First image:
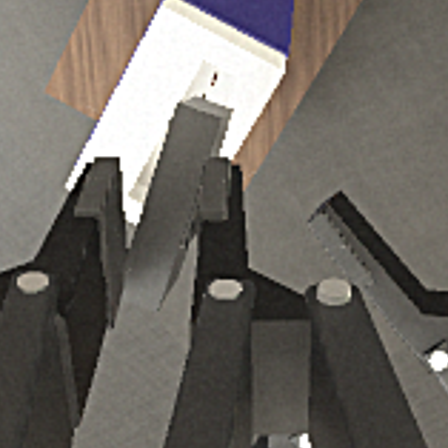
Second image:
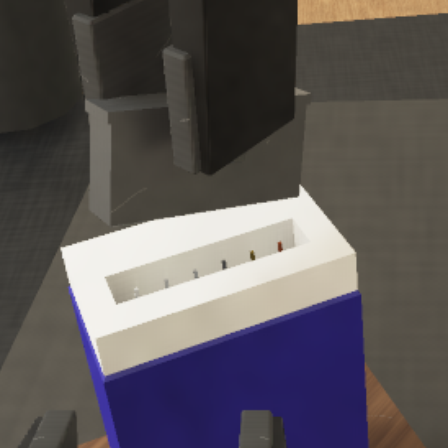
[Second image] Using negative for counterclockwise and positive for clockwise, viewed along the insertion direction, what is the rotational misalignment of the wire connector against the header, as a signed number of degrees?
-12°
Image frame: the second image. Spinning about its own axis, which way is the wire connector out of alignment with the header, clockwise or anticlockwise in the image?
It's out anticlockwise.
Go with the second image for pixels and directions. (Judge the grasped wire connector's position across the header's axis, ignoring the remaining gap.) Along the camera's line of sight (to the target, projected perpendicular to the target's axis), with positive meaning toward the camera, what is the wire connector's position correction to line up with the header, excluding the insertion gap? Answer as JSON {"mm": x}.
{"mm": -5}
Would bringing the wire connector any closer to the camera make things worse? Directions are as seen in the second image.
Yes
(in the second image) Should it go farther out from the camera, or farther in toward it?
Farther out from the camera, 5 mm.
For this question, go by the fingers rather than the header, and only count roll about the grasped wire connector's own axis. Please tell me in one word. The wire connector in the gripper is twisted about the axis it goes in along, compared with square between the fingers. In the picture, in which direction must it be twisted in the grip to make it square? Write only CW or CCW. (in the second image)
CCW
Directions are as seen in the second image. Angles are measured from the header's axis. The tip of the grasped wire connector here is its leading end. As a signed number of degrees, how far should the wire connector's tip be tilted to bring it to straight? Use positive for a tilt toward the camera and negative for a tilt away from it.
-14°
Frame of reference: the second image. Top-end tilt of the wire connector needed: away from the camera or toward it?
The top end needs tilting 14° toward the camera.
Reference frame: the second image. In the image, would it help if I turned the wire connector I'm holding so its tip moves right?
Yes
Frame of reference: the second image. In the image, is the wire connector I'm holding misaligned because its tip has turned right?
No
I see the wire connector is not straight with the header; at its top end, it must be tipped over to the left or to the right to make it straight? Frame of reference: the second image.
It must be tipped to the left.
